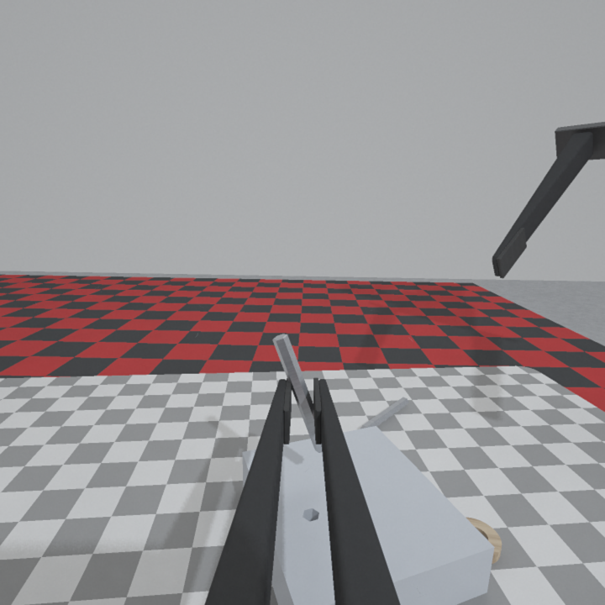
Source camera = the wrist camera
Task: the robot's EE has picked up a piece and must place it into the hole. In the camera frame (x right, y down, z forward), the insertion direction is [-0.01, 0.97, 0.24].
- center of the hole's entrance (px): (311, 514)
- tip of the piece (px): (322, 448)
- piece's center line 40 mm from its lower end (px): (287, 356)
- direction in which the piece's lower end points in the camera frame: [0.33, 0.92, 0.20]
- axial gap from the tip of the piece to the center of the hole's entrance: 16.4 mm
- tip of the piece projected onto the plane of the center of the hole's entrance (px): (321, 485)
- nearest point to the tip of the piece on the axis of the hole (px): (312, 475)

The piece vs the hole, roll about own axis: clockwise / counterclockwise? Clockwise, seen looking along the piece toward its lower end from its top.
clockwise

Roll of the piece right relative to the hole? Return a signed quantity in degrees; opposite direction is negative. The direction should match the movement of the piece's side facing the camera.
-20

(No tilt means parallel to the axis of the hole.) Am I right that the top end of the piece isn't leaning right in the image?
Yes

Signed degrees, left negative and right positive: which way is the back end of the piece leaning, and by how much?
-20°

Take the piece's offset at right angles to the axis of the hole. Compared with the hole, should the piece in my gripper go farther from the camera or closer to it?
It should go closer to the camera.

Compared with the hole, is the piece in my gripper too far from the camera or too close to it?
It's too far from the camera.
